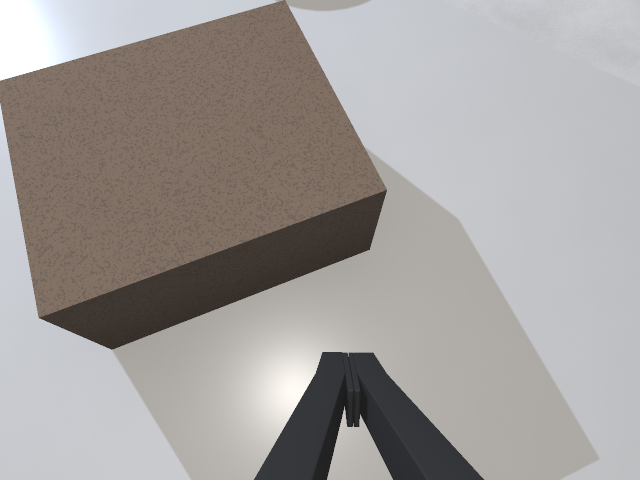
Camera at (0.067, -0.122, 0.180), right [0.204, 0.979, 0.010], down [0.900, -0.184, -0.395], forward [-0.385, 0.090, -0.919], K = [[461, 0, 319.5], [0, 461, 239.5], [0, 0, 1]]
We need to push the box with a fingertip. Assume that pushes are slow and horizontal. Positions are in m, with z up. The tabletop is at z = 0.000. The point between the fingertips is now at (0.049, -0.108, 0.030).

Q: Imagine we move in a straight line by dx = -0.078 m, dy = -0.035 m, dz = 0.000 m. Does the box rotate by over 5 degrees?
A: No.

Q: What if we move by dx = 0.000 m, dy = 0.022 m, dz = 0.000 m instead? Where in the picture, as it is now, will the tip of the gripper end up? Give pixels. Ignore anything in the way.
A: (415, 353)
